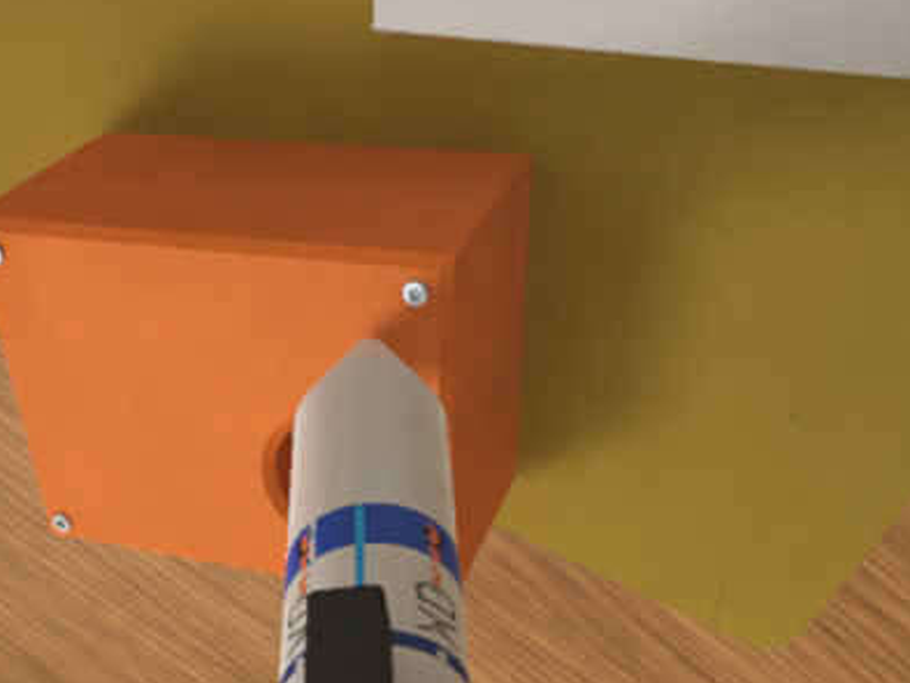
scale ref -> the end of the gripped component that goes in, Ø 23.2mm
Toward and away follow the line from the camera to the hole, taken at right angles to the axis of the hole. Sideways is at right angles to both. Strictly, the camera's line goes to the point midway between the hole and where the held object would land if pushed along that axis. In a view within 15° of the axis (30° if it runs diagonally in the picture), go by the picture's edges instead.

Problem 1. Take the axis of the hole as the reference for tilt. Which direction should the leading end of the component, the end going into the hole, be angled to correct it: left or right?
right

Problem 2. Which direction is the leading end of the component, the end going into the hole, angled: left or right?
left

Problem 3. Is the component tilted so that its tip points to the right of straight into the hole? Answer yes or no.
no

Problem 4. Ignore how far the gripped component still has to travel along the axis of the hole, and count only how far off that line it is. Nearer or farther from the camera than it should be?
nearer

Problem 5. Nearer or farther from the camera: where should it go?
farther

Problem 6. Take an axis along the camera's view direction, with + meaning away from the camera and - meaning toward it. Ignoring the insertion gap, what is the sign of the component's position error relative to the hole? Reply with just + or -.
-
